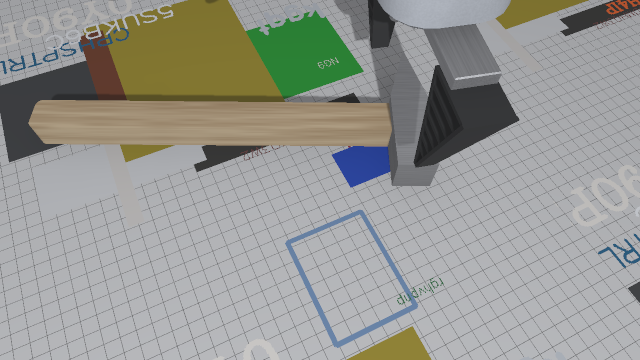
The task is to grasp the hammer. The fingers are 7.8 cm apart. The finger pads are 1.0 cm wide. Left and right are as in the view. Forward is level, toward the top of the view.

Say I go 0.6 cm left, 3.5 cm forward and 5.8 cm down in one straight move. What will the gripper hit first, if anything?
The hammer
